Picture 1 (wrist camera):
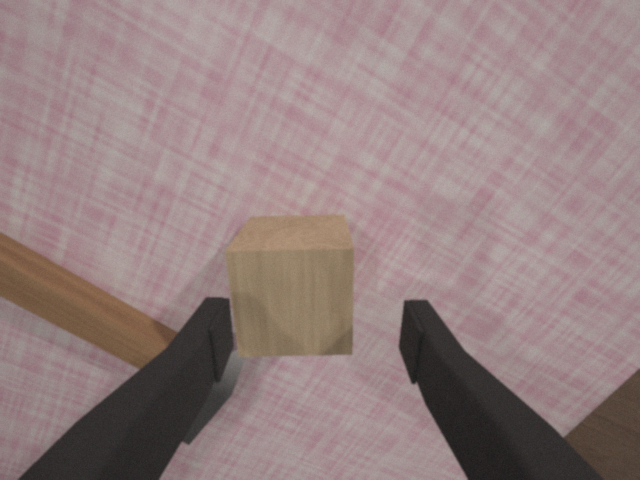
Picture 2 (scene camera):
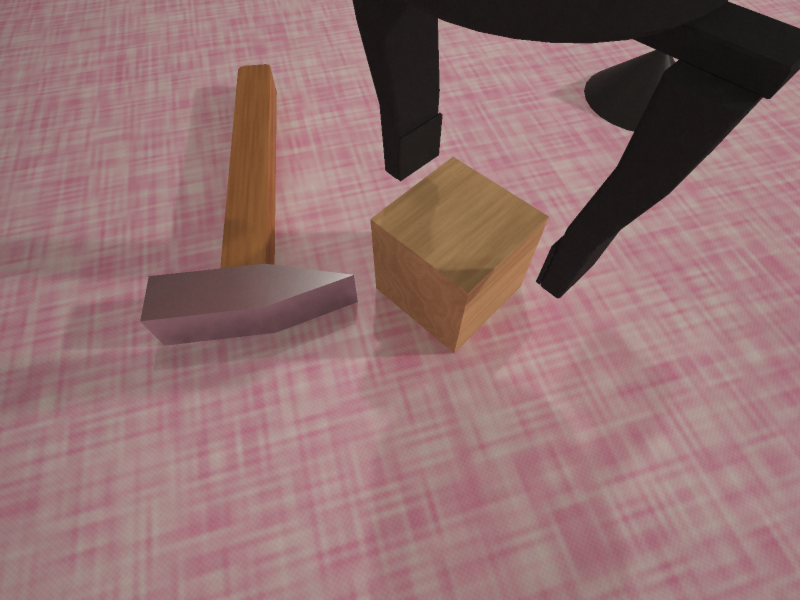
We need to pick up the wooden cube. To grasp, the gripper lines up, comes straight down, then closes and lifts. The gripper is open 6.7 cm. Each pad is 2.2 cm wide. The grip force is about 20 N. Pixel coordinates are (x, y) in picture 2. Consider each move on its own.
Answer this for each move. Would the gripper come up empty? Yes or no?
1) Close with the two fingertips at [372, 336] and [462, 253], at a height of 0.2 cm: Yes
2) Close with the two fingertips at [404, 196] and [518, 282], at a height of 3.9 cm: No
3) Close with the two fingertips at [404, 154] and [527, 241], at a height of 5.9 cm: Yes
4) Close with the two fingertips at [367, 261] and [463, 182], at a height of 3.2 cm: No
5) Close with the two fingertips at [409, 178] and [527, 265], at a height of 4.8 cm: No
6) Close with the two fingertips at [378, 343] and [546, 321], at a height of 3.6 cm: Yes
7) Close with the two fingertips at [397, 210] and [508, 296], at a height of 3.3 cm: No
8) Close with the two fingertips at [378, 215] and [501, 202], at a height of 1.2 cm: Yes
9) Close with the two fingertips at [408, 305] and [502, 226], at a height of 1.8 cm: No
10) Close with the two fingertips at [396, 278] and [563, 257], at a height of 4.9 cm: Yes
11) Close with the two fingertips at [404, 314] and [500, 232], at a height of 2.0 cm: No
